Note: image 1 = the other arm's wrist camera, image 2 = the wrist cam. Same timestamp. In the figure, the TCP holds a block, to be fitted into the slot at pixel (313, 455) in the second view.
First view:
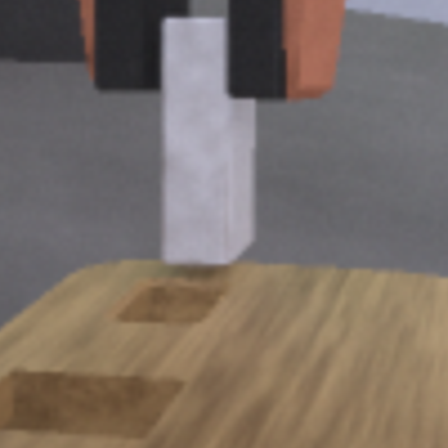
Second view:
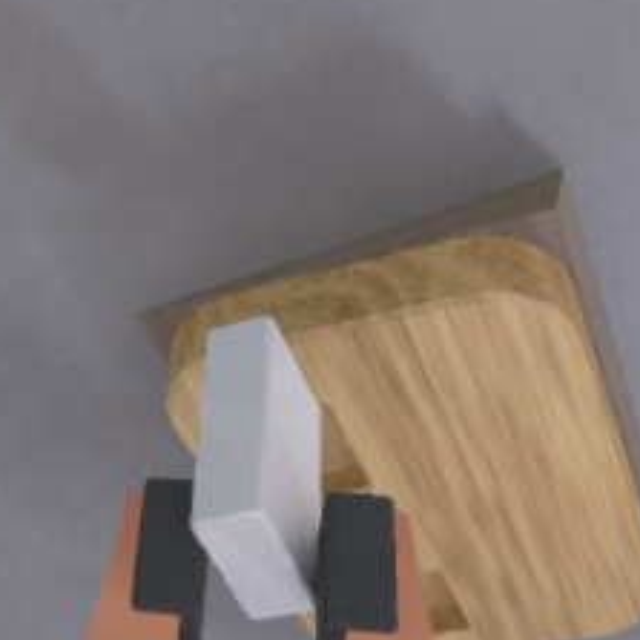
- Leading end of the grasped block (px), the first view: (208, 254)
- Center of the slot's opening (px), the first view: (170, 299)
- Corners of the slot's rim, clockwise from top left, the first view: (106, 318), (148, 278), (228, 282), (194, 323)
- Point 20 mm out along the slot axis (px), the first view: (169, 95)
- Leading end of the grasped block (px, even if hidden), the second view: (265, 371)
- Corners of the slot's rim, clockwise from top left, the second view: (252, 418), (324, 403), (371, 491), (303, 504)
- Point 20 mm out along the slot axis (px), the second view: (313, 608)
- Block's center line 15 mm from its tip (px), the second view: (260, 482)
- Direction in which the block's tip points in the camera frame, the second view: [0.12, -0.72, 0.69]
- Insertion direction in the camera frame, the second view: [0.10, -0.75, 0.66]
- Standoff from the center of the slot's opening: 1.1 mm
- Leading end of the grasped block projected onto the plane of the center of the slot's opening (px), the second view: (265, 363)
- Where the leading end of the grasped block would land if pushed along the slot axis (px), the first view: (208, 264)
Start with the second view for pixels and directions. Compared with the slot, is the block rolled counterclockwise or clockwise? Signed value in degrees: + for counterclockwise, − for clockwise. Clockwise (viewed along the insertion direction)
+0.1
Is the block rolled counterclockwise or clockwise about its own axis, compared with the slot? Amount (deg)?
Counterclockwise, 0.1°
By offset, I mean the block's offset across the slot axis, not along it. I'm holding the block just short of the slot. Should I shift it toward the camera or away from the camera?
I should shift it away from the camera.
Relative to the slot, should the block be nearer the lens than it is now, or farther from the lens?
Farther
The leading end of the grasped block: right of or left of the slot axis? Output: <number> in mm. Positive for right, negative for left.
-5.3
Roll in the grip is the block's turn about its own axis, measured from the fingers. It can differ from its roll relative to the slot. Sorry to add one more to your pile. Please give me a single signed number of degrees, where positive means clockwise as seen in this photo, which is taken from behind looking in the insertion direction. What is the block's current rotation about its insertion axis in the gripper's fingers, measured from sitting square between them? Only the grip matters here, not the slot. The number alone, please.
-24.3
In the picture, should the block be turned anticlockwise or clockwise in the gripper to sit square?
clockwise
